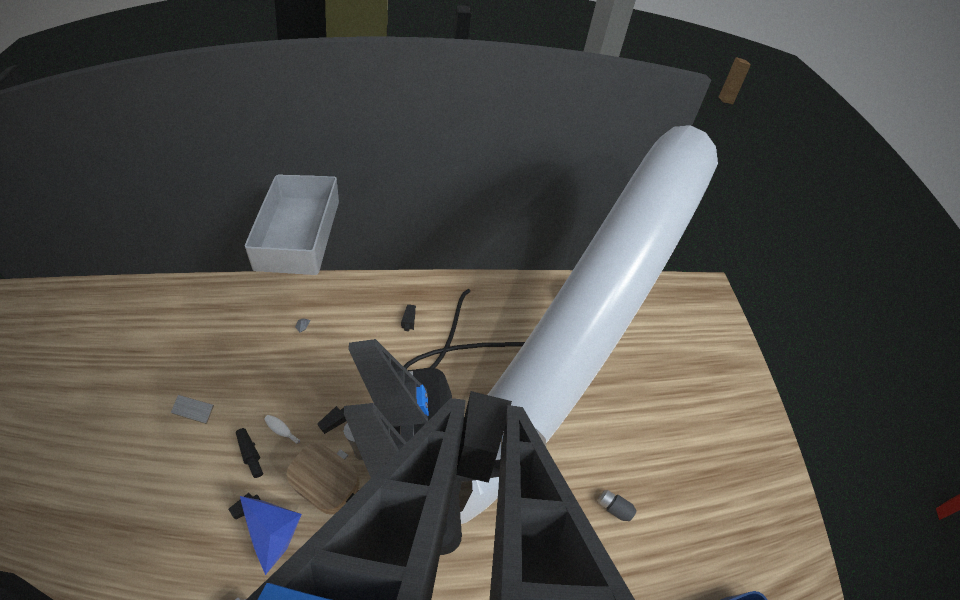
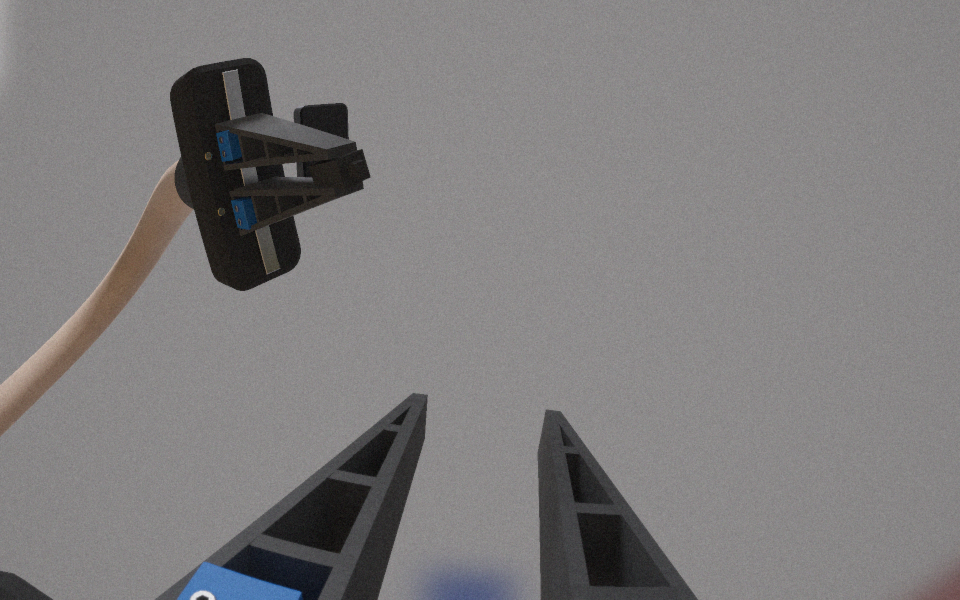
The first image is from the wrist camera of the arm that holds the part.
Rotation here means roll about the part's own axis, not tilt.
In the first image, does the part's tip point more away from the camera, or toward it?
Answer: Away
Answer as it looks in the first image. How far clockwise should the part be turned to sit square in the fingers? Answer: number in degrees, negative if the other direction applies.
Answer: -7
